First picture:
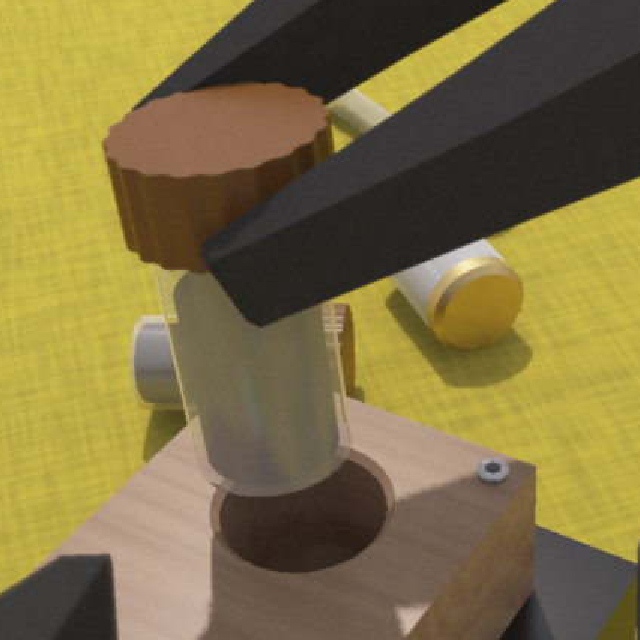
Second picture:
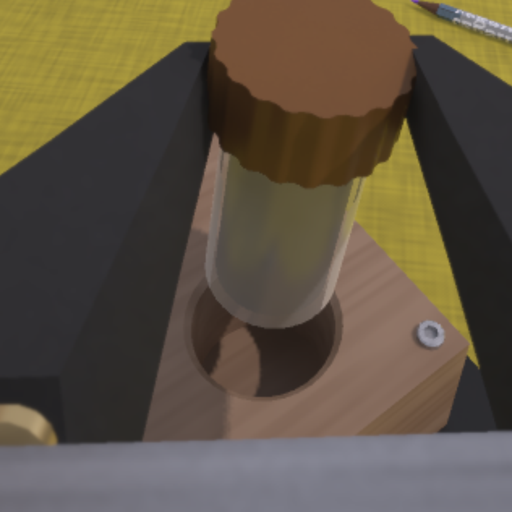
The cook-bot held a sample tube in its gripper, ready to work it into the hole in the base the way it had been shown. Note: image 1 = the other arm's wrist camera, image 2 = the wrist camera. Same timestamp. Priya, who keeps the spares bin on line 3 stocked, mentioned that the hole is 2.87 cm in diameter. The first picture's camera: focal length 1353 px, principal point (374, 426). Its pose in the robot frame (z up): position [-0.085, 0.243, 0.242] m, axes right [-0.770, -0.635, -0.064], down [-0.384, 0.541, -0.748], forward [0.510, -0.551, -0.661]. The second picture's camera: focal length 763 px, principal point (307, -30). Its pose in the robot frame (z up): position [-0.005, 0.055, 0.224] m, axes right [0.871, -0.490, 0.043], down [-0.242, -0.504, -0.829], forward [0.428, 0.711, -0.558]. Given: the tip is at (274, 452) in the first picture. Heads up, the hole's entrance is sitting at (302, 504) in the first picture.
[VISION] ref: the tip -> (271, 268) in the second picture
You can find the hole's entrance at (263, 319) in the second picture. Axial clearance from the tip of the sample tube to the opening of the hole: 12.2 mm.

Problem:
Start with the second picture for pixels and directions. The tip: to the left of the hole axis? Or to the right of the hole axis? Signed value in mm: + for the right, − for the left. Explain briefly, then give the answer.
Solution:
Tip at (271, 268), hole at (263, 319)
Gap along the axis ≈ 12.2 mm
Pushed straight in, it lands at (270, 305)
Its miss has a component of 6.0 px to the right
Scale that way ≈ 5.01 px/mm
Offset = 6.0 / 5.01 = 1.2 mm
Final answer: 1.2
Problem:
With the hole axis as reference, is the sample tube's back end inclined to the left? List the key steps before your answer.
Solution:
Tip at (271, 268)
50 mm back along its center line: (310, 75)
If it were straight, that would be at (276, 73)
The difference has a component of 33.8 px to the right
At about 6.39 px/mm, that's 33.8 / 6.39 = 5.3 mm
Its back end leans asin(5.3 / 50) = 6° that way, so its tip points to the left
Final answer: No
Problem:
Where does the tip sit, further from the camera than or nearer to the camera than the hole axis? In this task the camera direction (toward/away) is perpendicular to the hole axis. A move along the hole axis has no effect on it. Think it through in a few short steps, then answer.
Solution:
The second picture: tip at (271, 268), hole at (263, 319)
The first picture: tip at (274, 452), hole at (302, 504)
Let g be the gap along the axis, d the offset away from the second picture's camera, and s the offset to the right in the second picture
s ≈ 1.2 mm
In the second picture it looks 9.0 mm out along the axis: 0.52 g + 0.85 d - 0.01 s = 9.0
In the first picture it looks 9.0 mm out along the axis: 0.72 g - 0.18 d + 0.68 s = 9.0
Solving: g = 12.2 mm, d = 3.2 mm
Final answer: Further
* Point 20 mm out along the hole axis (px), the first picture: (289, 415)
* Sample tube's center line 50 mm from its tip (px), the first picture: (224, 171)
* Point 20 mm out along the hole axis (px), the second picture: (264, 257)
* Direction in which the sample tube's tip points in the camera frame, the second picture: [-0.15, 0.82, 0.55]
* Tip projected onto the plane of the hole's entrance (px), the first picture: (282, 505)
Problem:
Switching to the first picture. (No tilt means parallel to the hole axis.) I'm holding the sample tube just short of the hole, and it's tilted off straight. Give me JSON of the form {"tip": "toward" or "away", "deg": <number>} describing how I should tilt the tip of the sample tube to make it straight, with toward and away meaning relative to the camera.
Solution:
{"tip": "away", "deg": 6}
